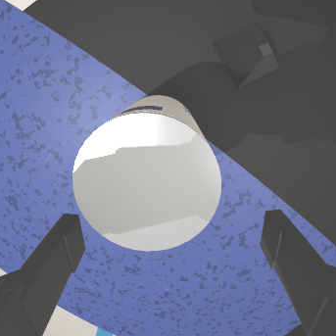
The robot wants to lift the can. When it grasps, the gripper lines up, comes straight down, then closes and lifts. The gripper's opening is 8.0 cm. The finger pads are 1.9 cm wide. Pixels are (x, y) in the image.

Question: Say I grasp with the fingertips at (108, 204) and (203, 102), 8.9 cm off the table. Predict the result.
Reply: It's held firmly, and lifts cleanly.
